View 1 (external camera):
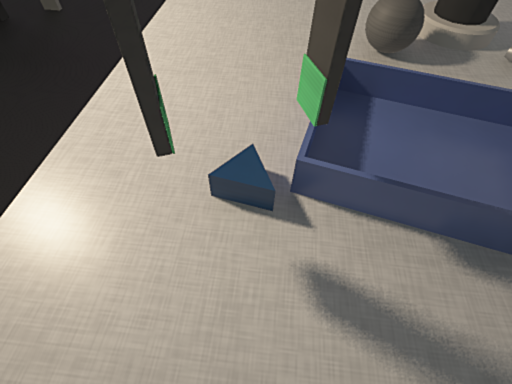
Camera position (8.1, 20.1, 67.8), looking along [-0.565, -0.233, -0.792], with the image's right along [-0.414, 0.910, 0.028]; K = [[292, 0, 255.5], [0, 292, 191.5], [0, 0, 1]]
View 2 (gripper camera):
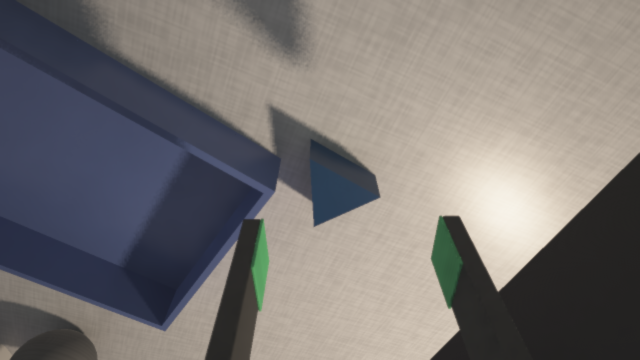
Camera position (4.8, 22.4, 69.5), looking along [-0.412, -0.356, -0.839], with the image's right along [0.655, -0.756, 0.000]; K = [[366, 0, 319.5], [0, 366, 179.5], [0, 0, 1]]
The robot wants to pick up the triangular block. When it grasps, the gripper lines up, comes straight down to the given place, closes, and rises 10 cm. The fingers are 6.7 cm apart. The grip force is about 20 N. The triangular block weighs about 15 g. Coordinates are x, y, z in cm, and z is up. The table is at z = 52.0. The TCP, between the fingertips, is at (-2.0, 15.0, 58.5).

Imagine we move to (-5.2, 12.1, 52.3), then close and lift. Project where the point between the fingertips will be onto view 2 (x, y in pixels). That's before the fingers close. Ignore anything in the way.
(341, 223)

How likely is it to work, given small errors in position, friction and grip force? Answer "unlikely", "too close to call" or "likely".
unlikely

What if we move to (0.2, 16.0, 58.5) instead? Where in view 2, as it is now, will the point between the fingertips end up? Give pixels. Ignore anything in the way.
(370, 191)

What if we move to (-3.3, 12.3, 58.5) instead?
(373, 286)

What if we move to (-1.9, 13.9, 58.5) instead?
(371, 251)

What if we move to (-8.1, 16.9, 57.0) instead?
(233, 269)

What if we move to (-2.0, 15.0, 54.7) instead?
(344, 185)

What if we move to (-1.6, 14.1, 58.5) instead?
(373, 245)

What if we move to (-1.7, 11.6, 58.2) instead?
(411, 268)

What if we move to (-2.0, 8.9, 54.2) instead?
(424, 240)
